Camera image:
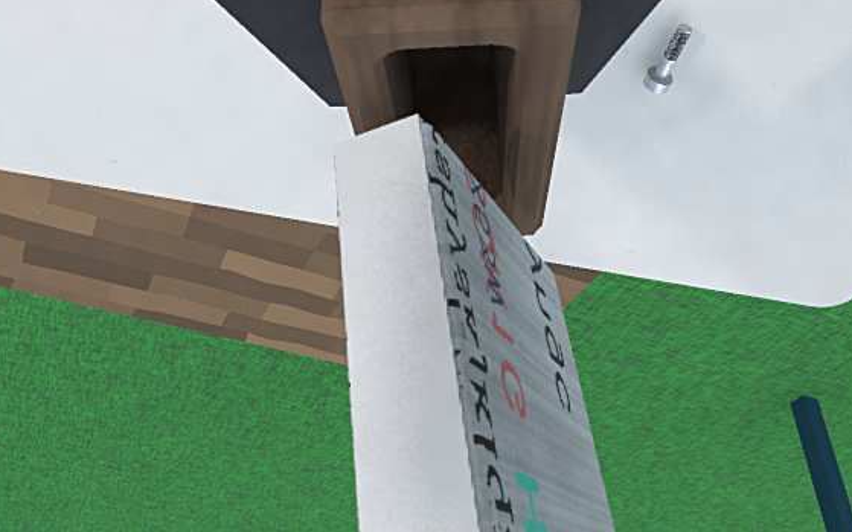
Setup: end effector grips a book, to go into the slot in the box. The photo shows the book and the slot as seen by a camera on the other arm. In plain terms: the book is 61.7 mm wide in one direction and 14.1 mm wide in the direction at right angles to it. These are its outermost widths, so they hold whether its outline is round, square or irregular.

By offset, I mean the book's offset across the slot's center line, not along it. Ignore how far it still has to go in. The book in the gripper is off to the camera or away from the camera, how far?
Away from the camera, 5.7 mm.

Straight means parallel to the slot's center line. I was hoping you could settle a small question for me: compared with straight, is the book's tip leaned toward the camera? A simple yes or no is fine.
No

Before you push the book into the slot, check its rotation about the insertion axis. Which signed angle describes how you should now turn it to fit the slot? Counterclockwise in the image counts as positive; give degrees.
-20°

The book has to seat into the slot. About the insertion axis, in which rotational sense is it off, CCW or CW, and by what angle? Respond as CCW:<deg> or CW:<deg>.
CCW:20

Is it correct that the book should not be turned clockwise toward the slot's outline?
No

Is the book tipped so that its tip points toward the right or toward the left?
Its tip points toward the left.

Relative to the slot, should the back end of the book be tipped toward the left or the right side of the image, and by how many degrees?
Toward the left side, 6 degrees

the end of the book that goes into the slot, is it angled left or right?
left
